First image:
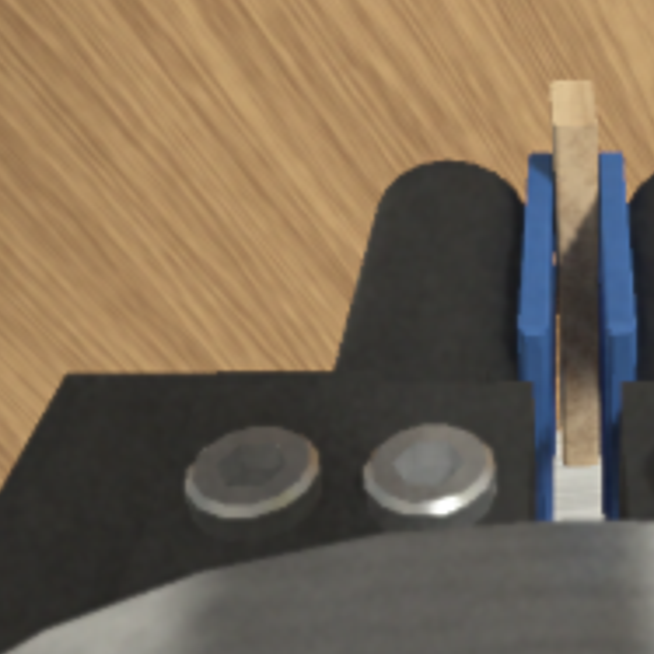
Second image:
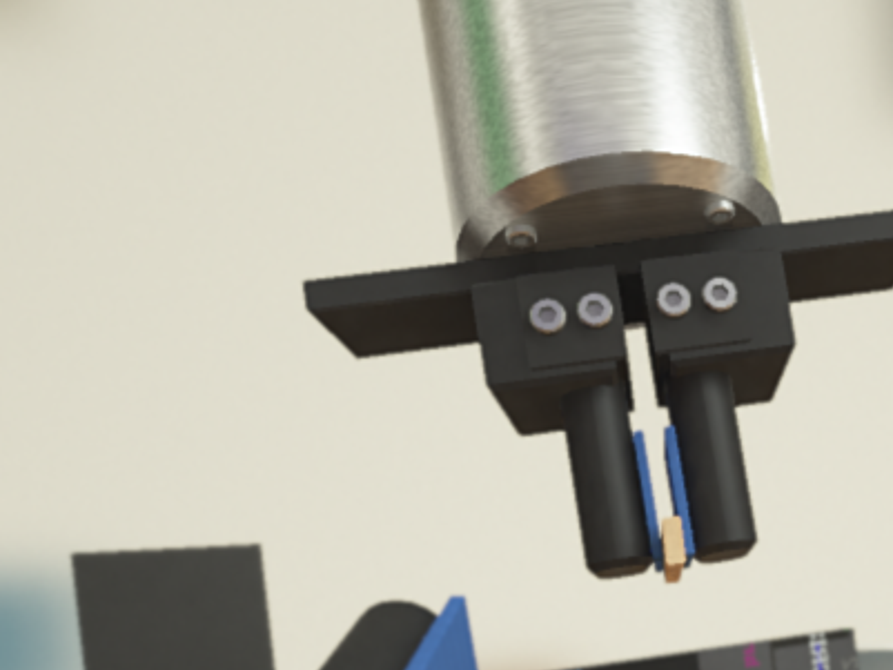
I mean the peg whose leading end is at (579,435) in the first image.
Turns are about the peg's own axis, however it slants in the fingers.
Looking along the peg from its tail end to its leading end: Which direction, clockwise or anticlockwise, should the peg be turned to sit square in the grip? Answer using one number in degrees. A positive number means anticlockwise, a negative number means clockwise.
-2
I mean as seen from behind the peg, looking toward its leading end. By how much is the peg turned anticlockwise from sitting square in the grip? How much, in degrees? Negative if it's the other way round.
+2
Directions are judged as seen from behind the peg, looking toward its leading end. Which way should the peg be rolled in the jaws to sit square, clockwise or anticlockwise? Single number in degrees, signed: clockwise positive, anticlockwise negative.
+2
